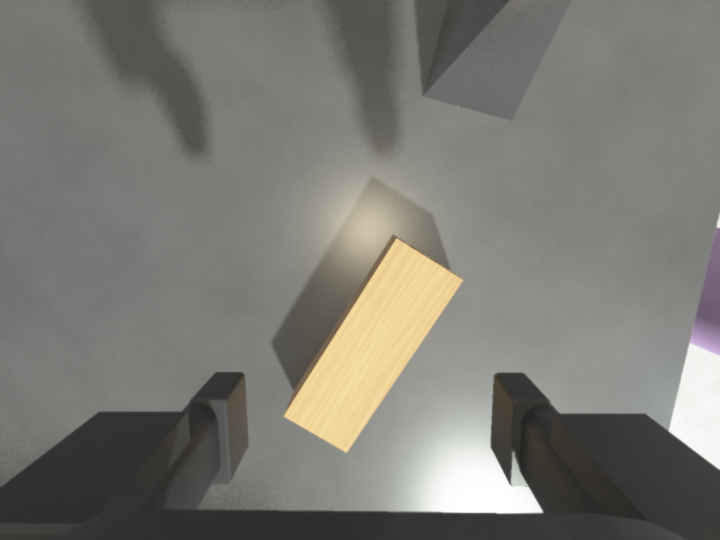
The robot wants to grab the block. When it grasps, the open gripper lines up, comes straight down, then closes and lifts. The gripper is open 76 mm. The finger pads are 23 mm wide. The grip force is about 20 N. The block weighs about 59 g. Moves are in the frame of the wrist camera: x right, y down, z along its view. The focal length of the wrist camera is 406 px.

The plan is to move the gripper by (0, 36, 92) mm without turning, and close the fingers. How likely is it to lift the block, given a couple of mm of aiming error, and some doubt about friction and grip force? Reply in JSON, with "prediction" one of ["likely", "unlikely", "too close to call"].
{"prediction": "too close to call"}

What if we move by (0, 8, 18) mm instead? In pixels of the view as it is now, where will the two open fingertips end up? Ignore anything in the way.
(261, 413) and (474, 414)

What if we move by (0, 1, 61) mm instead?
(283, 368) and (448, 368)

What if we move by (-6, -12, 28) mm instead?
(252, 354) and (451, 354)

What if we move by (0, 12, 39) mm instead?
(273, 408) and (460, 408)

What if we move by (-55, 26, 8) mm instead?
(90, 479) and (317, 481)

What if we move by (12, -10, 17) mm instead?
(293, 364) and (510, 365)

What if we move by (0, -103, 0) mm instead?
(247, 80) and (491, 77)

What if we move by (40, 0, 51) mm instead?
(369, 370) and (544, 370)
